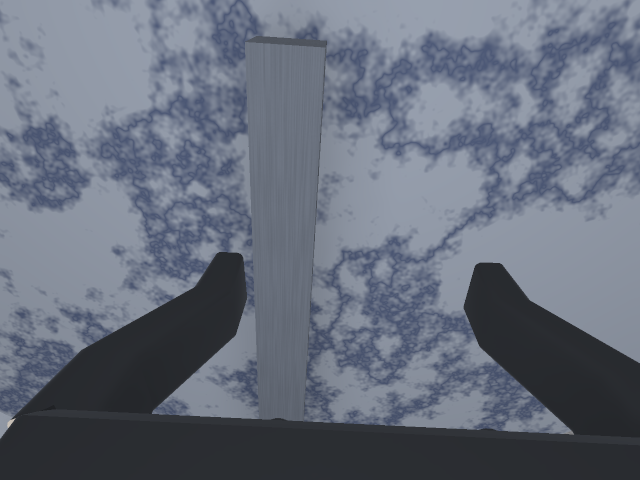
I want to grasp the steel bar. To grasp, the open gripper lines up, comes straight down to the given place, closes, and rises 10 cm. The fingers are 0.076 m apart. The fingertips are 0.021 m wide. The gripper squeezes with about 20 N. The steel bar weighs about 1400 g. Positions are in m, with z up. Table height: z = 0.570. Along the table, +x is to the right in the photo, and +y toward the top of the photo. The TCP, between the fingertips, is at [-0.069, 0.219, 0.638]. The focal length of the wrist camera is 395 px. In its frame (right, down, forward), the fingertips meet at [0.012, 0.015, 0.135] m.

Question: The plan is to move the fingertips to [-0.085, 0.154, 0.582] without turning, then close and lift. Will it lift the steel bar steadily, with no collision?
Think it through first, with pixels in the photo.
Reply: Open fingertips: [248, 309] and [386, 314]
Their height above the table: 0.012 m
Way in: clear.
The fingers overlap it by 0.012 m from their tips.
Width at the pads: 0.028 m
Once gripped, the pads press on it head-on.
Weight: about 1400 g
Center of mass: [284, 310], 0.000 m horizontally from the middle of where it's gripped
The pads can hold that.
Answer: Yes

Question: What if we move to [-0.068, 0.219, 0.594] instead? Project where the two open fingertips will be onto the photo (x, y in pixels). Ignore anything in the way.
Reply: [267, 216] and [442, 223]

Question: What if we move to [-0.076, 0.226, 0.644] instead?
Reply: [217, 271] and [454, 281]

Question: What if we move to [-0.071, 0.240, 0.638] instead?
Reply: [234, 225] and [477, 234]

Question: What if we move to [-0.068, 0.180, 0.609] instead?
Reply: [268, 305] and [434, 312]

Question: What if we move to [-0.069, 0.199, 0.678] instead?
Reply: [225, 418] and [493, 432]
